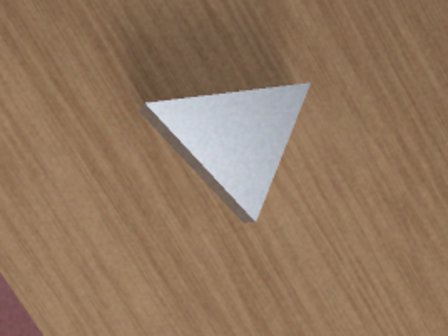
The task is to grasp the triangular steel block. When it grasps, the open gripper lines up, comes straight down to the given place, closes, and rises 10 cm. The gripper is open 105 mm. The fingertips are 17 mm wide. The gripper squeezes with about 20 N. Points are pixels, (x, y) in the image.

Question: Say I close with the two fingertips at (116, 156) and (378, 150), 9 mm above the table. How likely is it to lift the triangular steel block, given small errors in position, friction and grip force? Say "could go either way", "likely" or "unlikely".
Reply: could go either way
